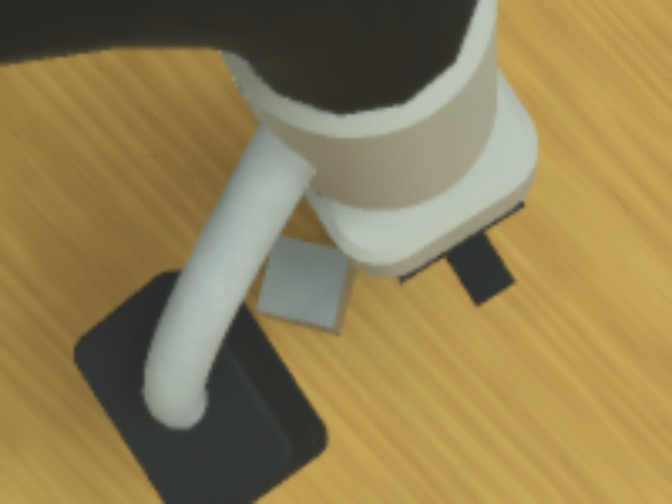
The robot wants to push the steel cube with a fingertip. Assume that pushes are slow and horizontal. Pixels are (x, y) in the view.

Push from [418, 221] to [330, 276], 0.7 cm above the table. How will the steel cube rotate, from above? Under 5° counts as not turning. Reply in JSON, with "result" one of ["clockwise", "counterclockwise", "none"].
{"result": "none"}
